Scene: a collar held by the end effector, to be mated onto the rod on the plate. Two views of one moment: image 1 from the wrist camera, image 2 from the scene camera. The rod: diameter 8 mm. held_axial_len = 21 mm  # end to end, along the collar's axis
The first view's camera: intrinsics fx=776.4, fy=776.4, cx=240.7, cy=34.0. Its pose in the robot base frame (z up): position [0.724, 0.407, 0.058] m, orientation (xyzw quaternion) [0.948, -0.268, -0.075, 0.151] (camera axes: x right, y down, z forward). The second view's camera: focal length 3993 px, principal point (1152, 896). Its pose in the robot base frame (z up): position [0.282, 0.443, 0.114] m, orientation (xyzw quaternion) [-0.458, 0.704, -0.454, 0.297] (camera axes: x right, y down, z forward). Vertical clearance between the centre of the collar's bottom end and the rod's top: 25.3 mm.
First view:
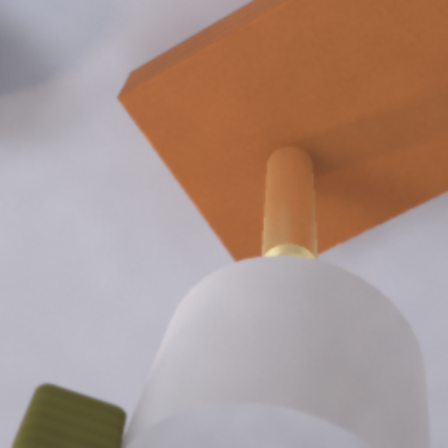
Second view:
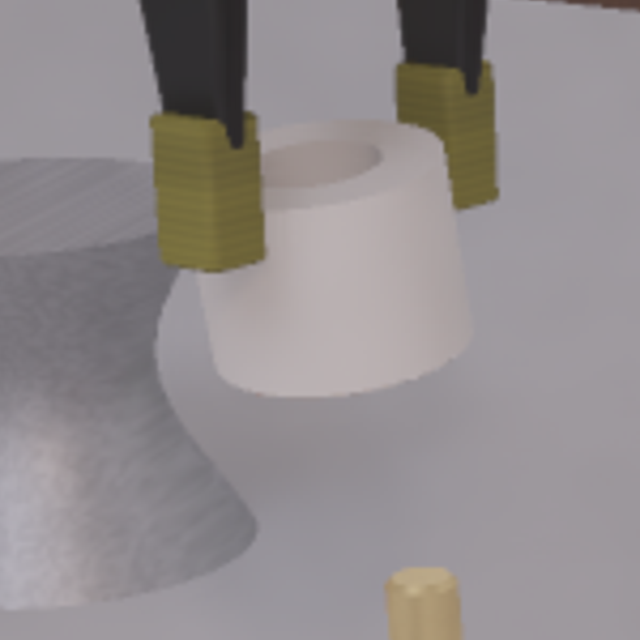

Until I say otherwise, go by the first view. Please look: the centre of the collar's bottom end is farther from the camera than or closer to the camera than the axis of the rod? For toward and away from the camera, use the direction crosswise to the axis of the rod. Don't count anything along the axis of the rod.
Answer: Closer
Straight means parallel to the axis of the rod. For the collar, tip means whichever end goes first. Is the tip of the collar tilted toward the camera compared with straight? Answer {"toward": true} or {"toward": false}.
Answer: {"toward": false}
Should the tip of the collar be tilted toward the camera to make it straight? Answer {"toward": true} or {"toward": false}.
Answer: {"toward": true}
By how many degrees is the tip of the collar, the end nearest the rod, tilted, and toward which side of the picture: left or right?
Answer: 6° to the right
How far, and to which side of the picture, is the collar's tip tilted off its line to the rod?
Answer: 6° to the right
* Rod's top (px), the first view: (289, 271)
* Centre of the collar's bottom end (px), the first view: (292, 368)
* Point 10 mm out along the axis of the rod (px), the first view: (289, 320)
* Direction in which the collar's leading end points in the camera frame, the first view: [0.17, -0.28, 0.95]
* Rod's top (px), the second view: (421, 576)
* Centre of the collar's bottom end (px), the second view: (344, 348)
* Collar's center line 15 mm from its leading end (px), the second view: (321, 214)
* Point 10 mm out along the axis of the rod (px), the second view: (413, 488)
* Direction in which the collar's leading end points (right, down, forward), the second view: [0.06, 0.86, 0.50]
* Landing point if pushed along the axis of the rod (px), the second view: (365, 572)
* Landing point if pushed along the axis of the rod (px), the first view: (292, 232)
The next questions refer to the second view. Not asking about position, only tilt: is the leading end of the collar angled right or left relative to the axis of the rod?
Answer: Right
